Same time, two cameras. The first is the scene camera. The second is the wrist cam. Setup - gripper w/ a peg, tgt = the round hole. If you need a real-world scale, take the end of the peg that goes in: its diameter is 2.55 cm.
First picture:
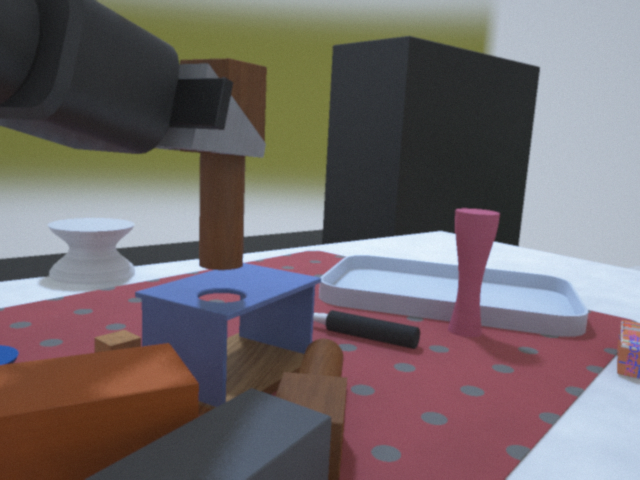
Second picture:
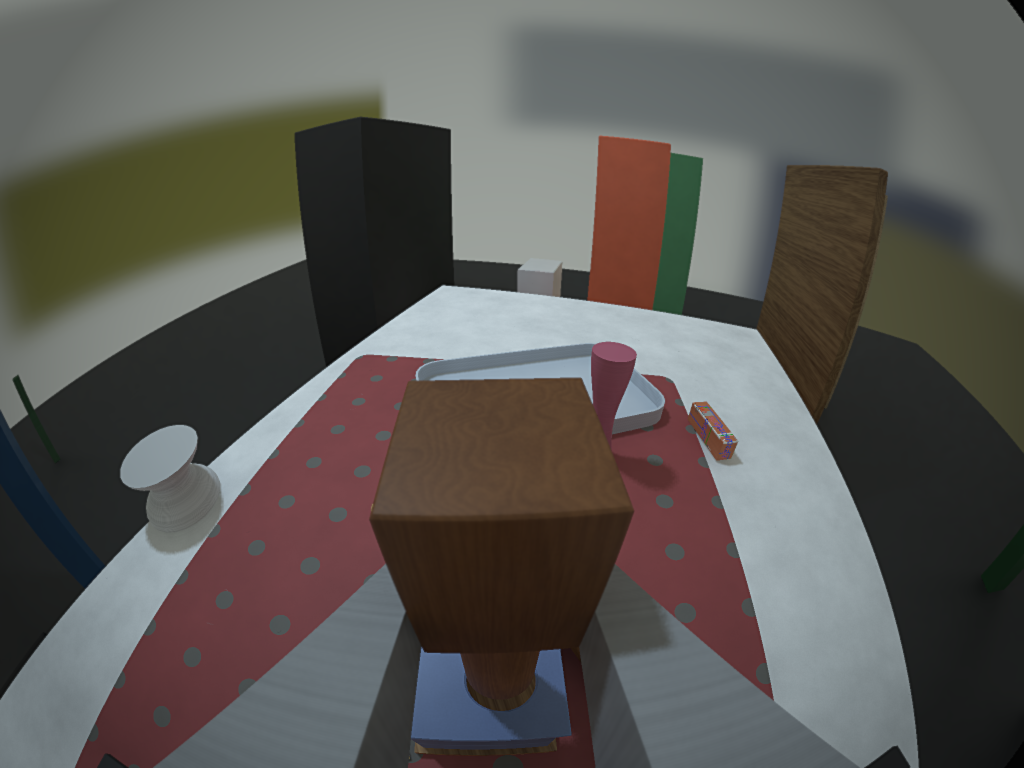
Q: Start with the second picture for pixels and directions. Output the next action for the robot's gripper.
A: It's lined up and straight, so guide it straight in.
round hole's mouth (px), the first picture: [222, 294]
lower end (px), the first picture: [221, 265]
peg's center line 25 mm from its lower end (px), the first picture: [221, 222]
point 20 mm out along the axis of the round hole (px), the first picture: [222, 261]
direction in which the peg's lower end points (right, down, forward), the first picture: [-0.05, 0.98, 0.18]
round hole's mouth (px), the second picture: [501, 679]
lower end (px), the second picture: [499, 668]
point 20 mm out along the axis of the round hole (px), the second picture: [501, 665]
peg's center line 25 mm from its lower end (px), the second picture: [499, 646]
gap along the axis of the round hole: 18 mm
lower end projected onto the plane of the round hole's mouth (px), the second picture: [499, 680]
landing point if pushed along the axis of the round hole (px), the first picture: [220, 294]
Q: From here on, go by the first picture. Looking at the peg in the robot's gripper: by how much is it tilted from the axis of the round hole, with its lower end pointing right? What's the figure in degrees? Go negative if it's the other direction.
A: 0
